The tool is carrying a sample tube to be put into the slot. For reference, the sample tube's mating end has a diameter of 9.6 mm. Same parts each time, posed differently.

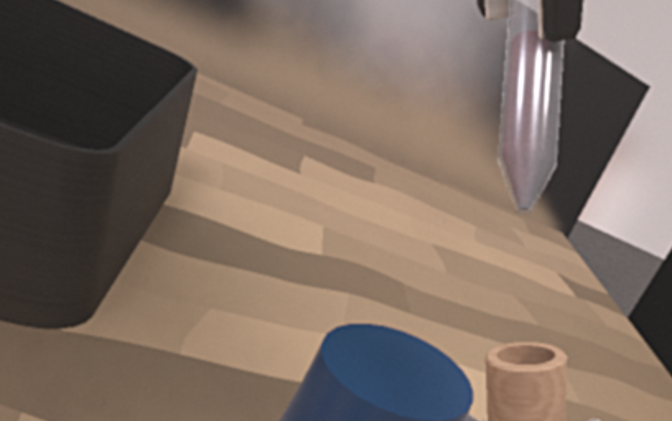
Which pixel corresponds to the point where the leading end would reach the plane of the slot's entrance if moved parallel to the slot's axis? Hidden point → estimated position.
[524, 354]

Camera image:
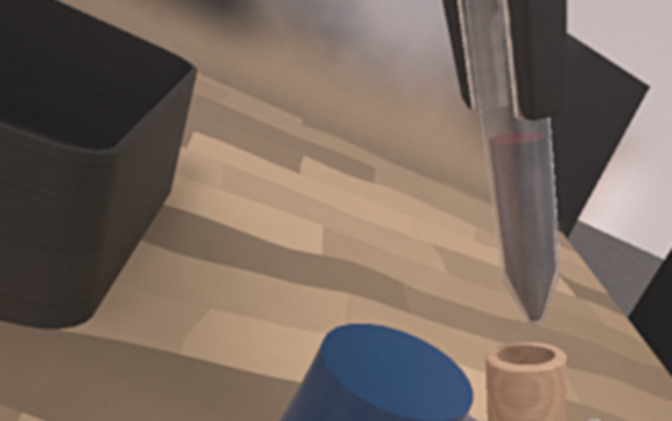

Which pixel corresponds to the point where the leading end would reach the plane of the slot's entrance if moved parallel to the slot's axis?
[535, 358]

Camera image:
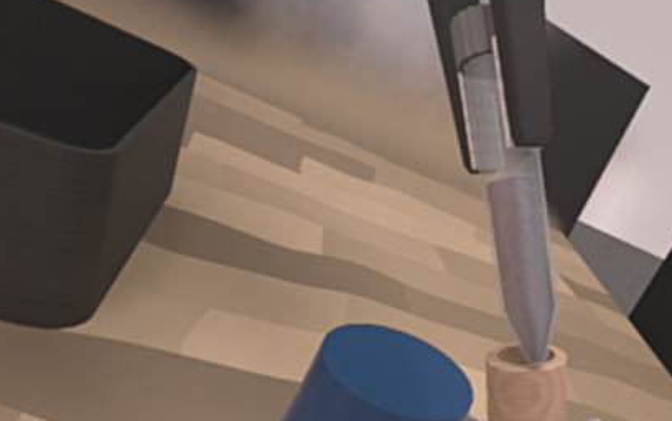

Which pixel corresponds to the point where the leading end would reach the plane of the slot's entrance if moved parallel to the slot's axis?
[537, 368]

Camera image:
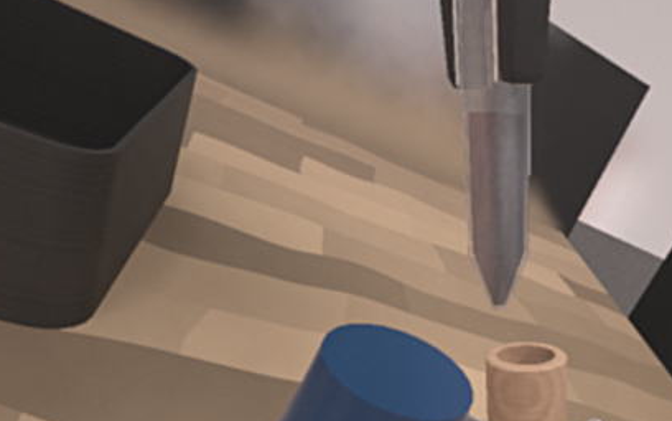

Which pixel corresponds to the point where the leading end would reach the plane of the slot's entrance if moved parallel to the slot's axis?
[500, 360]

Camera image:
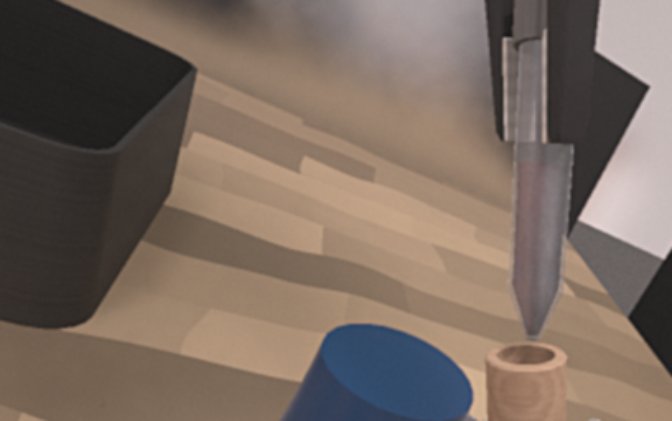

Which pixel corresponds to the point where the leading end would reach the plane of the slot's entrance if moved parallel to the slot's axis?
[532, 349]

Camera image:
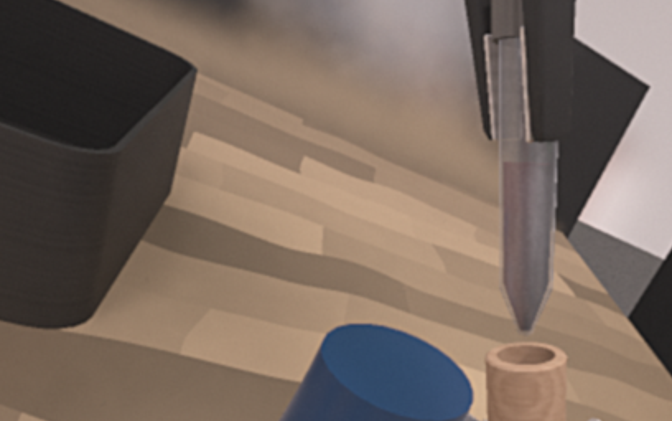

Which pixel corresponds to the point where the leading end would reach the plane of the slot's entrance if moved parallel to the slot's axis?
[525, 343]

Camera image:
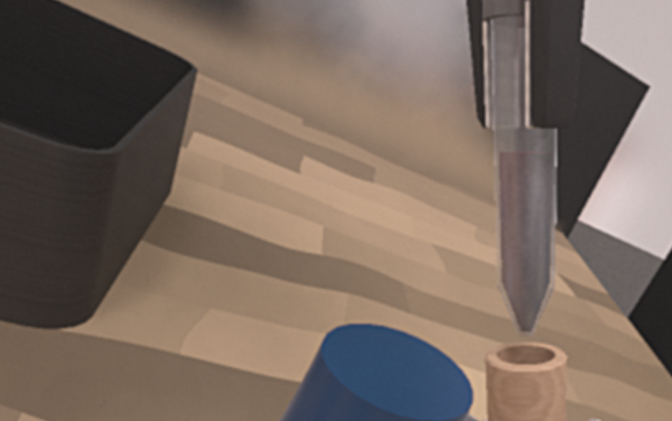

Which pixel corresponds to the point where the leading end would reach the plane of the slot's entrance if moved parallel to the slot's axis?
[526, 354]

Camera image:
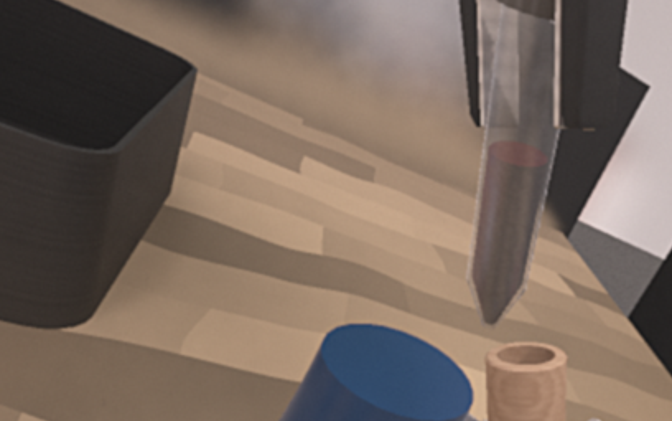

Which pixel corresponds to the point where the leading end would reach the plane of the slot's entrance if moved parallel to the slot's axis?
[490, 358]
